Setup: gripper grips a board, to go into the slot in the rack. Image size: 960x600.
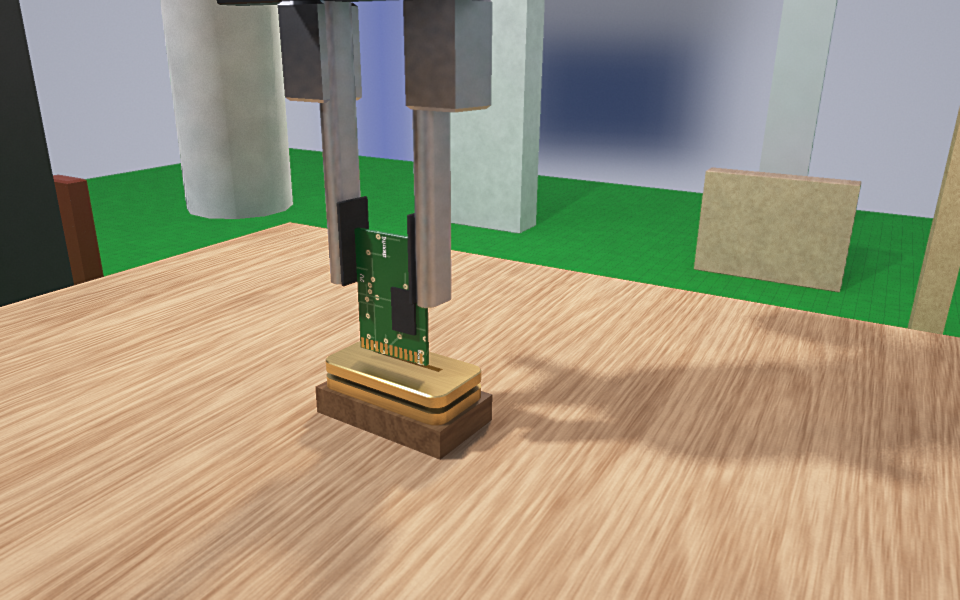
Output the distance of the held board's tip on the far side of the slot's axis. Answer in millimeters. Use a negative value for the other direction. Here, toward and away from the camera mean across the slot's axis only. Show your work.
Tip at [393, 356], slot at [407, 360]
Gap along the axis ≈ 3.7 mm
Pushed straight in, it lands at [394, 366]
Its miss has a component of 5.7 px to the near side
Scale that way ≈ 1.29 px/mm
Offset = 5.7 / 1.29 = 4.4 mm
So: -4.4

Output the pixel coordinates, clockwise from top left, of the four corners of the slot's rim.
[372, 351], [377, 349], [443, 369], [438, 372]

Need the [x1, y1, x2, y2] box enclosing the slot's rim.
[372, 349, 443, 372]

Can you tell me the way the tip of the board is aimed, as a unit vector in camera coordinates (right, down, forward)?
[-0.01, 0.94, 0.33]

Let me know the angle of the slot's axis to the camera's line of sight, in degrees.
65 degrees

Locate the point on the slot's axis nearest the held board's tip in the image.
[406, 350]

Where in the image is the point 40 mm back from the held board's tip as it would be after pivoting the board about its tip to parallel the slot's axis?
[390, 237]
